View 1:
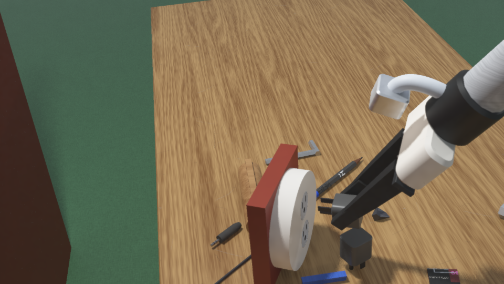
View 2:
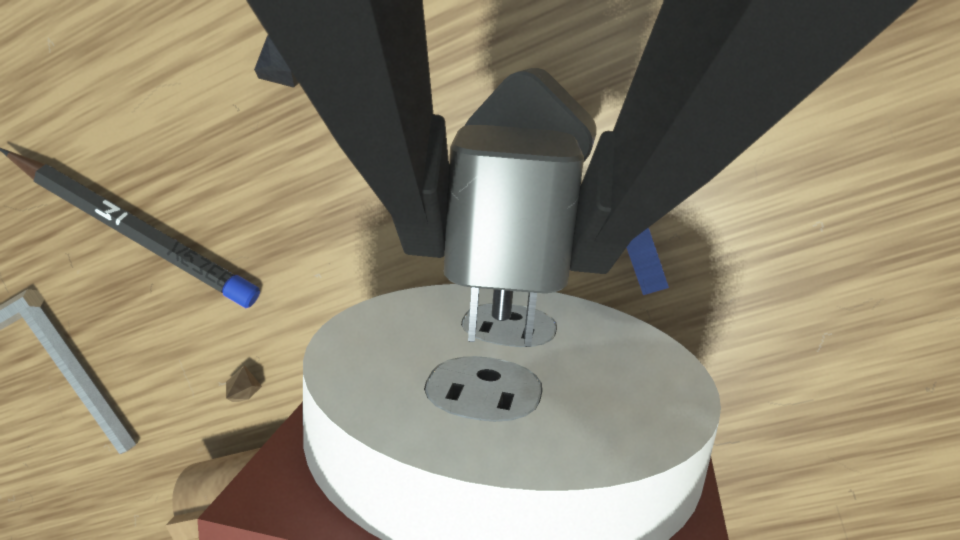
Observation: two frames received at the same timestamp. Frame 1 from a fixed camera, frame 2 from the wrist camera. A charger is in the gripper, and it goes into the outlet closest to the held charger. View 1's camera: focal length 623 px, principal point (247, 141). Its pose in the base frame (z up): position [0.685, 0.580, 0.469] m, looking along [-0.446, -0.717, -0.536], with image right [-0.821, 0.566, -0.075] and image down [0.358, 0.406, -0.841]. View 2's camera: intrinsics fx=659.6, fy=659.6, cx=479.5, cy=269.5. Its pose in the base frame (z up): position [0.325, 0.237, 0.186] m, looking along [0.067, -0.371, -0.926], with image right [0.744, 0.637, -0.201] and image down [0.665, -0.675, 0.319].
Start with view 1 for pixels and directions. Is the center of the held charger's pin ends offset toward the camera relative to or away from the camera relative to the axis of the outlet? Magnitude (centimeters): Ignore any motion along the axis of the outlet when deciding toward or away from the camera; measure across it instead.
toward, 0.5 cm

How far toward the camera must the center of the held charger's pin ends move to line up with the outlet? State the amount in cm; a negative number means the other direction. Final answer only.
-0.5

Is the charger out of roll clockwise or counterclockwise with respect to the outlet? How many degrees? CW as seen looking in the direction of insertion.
counterclockwise, 9°

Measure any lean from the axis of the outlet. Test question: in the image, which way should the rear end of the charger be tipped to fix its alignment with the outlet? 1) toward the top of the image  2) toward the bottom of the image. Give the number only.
2

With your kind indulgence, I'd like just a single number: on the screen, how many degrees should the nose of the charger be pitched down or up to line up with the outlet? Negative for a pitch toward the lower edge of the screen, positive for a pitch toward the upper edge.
+2°
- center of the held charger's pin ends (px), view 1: (319, 207)
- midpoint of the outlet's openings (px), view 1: (304, 205)
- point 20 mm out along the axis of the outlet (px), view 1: (322, 208)
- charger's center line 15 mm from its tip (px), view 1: (333, 209)
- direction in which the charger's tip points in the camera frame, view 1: [-0.94, -0.08, 0.34]
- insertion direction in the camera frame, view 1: [-0.94, -0.12, 0.32]
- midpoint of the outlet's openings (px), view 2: (484, 386)
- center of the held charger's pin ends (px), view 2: (500, 328)
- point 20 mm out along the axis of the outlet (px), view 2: (491, 313)
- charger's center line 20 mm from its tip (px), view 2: (507, 249)
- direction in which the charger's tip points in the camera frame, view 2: [-0.07, 0.92, 0.38]
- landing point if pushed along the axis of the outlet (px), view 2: (493, 395)
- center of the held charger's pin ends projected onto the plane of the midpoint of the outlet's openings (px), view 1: (303, 204)

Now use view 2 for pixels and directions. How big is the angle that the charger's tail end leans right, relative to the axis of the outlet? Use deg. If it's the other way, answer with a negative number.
-1

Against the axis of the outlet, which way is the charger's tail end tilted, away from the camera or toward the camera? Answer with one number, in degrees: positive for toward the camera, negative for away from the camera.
+2
